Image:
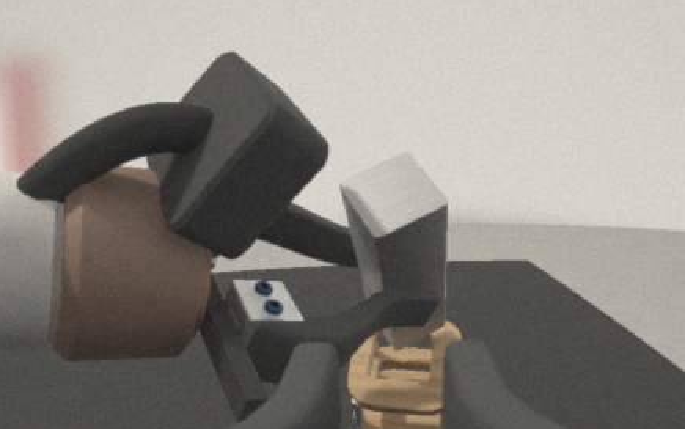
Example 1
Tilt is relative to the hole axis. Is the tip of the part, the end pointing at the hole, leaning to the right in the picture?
Yes
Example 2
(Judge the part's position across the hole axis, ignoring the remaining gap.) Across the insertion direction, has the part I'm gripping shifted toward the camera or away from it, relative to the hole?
It has shifted away from the camera.
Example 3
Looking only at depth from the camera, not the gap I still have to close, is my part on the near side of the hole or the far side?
It's on the far side.
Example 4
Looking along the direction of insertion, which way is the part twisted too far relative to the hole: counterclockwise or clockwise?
counterclockwise
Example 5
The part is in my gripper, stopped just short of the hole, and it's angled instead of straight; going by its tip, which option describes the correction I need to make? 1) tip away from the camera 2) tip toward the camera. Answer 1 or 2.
2
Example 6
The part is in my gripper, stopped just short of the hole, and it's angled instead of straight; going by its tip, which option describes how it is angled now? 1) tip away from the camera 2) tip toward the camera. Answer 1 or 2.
1
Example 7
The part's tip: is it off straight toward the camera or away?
Away, by 13°.
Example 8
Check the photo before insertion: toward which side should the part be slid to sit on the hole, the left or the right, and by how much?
The left, 3.0 mm
